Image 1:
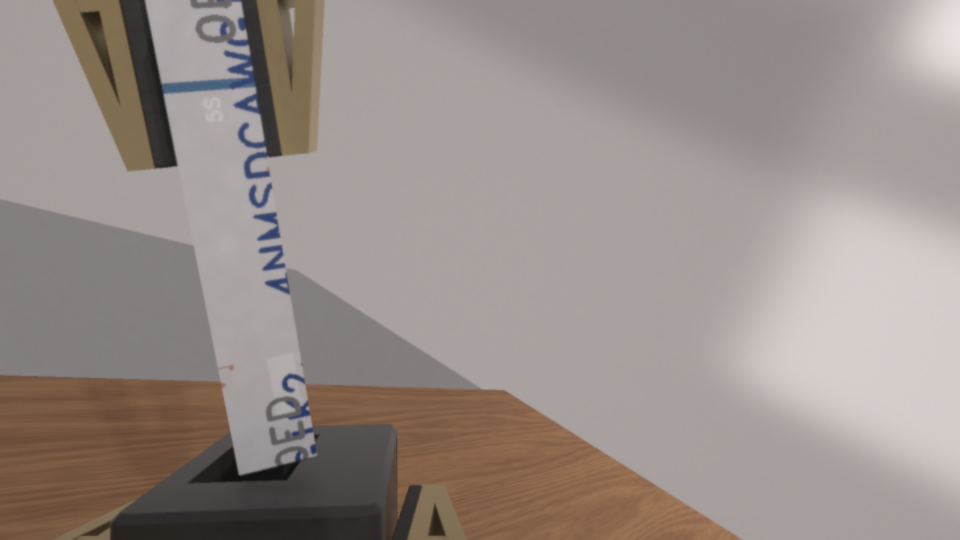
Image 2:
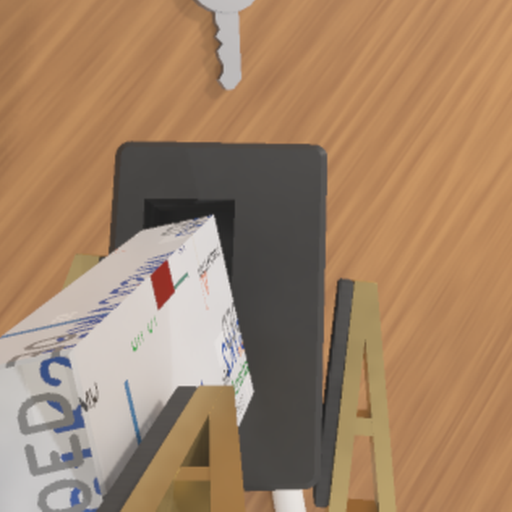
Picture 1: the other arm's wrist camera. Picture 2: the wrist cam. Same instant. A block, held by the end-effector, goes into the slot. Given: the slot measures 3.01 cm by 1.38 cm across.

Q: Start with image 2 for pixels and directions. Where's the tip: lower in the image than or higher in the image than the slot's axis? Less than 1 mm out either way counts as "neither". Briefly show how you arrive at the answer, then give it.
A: Tip at (198, 311), slot at (185, 297)
Gap along the axis ≈ 4.8 mm
Pushed straight in, it lands at (200, 310)
Its miss has a component of 12.9 px toward the bottom of the picture
Scale that way ≈ 6.74 px/mm
Offset = 12.9 / 6.74 = 1.9 mm
Answer: Lower
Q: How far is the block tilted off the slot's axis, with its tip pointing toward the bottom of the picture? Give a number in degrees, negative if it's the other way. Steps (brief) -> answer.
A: Tip at (198, 311)
50 mm back along its center line: (95, 447)
If it were straight, that would be at (160, 315)
The difference has a component of 133.5 px toward the bottom of the picture
At about 10.37 px/mm, that's 133.5 / 10.37 = 12.9 mm
Its rear end leans asin(12.9 / 50) = 15° that way, so its tip points toward the top of the picture
Answer: -15
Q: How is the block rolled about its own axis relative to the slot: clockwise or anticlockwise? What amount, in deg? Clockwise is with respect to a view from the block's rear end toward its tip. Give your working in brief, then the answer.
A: Across its tip, its midline runs from (178, 222) to (218, 399)
Matched to the slot, that would run from (199, 220) to (197, 401)
So it's rolled about 13° anticlockwise
Answer: Anticlockwise, 13°
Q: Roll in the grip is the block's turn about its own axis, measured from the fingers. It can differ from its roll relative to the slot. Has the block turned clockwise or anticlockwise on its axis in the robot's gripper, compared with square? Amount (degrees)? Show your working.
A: Across its tip, its midline runs from (178, 222) to (218, 399)
Square in the fingers, that would run from (199, 220) to (197, 401)
So it's rolled about 13° anticlockwise
Answer: Anticlockwise, 13°
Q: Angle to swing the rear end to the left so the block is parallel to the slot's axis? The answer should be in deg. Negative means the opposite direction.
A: -7
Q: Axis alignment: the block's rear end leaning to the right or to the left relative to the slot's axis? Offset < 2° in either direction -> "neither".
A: Left
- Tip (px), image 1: (275, 427)
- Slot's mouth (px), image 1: (263, 455)
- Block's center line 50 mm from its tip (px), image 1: (219, 113)
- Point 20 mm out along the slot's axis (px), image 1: (264, 333)
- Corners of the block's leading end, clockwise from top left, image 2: (142, 230), (214, 214), (253, 391), (182, 407)
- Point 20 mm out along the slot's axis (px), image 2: (171, 297)
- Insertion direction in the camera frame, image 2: [-0.16, 0.22, 0.96]
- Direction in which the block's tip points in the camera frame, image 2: [-0.04, -0.03, 1.00]
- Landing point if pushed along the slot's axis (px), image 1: (275, 457)
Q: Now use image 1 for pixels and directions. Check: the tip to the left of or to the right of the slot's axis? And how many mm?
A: Right, 1.9 mm
